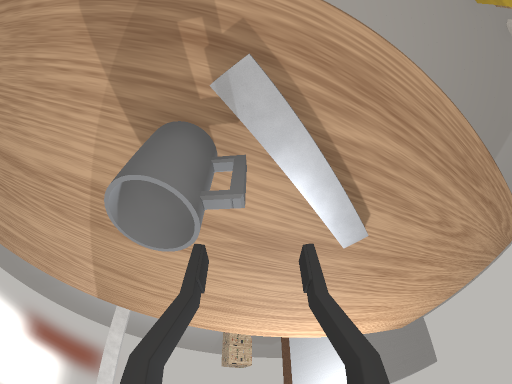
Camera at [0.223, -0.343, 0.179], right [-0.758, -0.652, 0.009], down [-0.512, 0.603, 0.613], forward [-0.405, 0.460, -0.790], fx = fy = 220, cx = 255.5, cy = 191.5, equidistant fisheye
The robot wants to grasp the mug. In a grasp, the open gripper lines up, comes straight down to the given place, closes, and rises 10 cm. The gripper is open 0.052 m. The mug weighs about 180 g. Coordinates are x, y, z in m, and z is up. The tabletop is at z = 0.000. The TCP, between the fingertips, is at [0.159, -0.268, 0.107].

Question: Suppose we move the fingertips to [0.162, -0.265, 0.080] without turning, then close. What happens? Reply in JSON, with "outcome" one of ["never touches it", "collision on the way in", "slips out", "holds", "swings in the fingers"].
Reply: {"outcome": "collision on the way in"}
